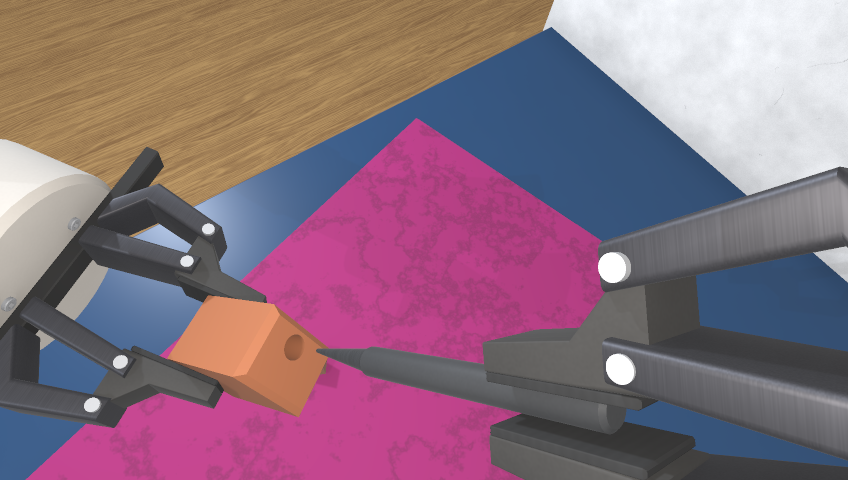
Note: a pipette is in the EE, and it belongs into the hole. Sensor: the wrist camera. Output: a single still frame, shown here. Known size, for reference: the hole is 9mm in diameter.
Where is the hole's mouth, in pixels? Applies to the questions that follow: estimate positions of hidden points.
[294, 347]
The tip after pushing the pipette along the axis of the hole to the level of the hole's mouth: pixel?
[298, 346]
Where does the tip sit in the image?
[318, 350]
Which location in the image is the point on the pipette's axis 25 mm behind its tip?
[358, 358]
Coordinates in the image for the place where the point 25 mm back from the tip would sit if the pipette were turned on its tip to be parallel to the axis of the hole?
[374, 361]
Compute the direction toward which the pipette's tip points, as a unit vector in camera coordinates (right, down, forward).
[-0.64, 0.06, 0.76]
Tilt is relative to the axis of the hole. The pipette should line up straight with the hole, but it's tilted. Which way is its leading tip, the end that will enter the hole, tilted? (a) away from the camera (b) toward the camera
a
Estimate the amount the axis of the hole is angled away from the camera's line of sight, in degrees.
42.2
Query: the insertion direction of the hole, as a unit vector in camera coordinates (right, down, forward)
[-0.81, -0.02, 0.58]
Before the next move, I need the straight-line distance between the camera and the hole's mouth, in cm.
19.1 cm
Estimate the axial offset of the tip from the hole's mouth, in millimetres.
9.9
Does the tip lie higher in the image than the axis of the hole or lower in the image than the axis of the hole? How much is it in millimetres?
0.5 mm higher
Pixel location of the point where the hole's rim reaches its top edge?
[297, 334]
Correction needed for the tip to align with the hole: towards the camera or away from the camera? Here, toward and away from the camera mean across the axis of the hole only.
towards
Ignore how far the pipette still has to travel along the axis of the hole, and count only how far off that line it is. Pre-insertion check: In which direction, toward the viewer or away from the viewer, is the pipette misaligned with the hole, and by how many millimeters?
Away from the viewer, 1.5 mm
